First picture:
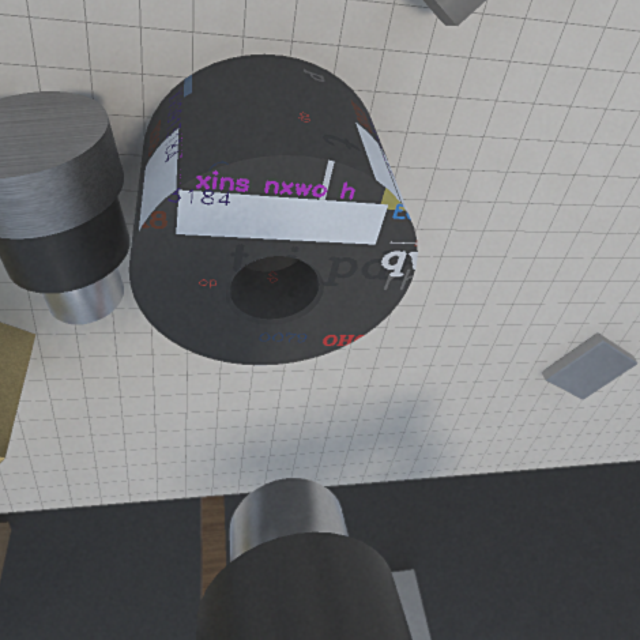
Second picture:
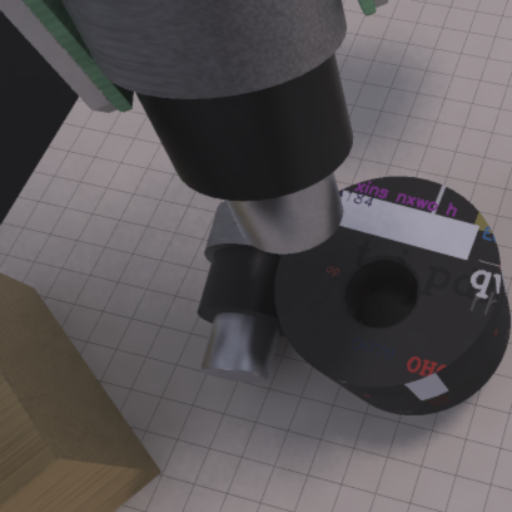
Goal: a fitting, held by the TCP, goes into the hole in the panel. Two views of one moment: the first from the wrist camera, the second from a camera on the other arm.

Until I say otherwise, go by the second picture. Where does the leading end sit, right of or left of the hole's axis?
Left
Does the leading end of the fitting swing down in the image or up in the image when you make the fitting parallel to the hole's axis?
Up
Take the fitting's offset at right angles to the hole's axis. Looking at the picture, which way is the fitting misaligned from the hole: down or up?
Down
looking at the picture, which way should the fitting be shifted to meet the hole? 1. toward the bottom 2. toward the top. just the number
2
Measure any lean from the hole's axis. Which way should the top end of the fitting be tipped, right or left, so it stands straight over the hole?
It should be tipped left.
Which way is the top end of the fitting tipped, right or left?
It's tipped right.
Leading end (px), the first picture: [286, 521]
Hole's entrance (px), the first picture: [275, 292]
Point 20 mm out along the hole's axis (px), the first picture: [283, 359]
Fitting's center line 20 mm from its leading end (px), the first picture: [300, 622]
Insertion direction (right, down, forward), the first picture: [-0.18, -0.65, 0.74]
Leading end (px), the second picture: [293, 220]
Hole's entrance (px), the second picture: [380, 291]
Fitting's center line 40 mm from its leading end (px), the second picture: [221, 20]
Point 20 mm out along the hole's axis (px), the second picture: [359, 263]
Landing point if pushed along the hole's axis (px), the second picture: [367, 307]
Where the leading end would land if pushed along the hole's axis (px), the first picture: [264, 307]
